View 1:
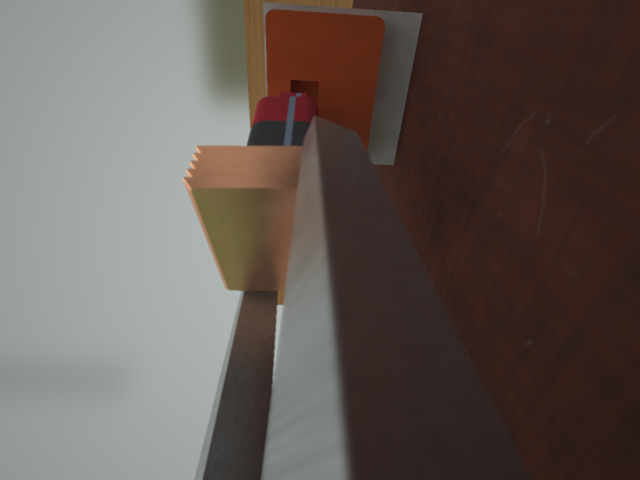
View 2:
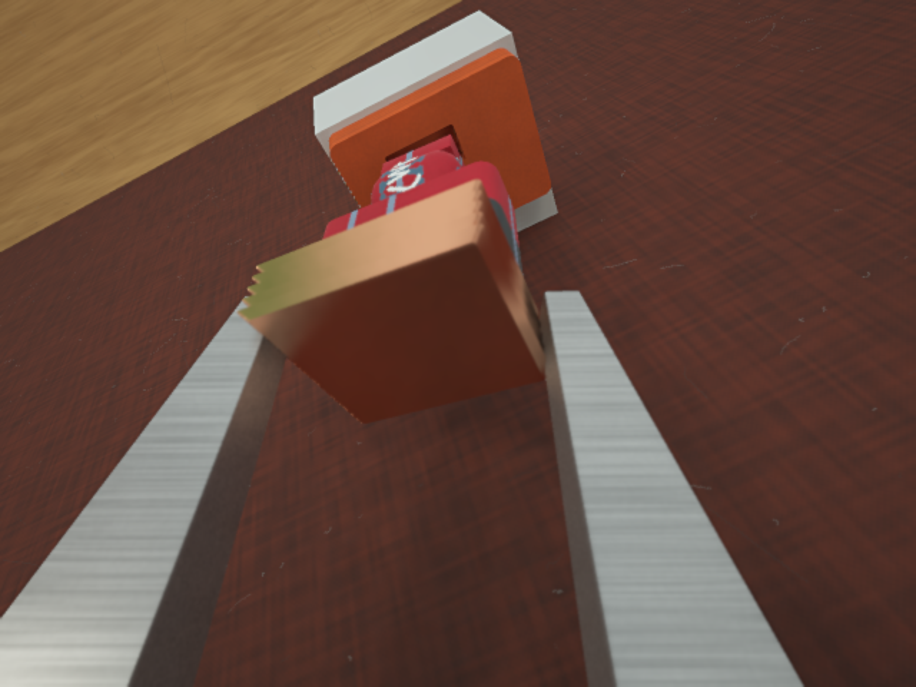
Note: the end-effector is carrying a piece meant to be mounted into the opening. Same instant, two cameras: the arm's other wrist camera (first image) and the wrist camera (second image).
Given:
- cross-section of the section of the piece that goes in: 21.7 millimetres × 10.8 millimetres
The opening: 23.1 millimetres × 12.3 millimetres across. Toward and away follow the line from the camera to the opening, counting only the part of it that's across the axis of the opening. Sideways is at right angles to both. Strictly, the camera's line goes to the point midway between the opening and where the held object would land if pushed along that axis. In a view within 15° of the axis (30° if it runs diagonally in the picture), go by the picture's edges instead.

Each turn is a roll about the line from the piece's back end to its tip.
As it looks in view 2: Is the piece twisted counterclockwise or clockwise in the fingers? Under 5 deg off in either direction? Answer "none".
Counterclockwise
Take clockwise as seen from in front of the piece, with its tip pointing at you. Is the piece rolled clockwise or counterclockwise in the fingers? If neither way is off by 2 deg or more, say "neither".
Clockwise
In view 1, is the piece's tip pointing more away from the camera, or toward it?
Away
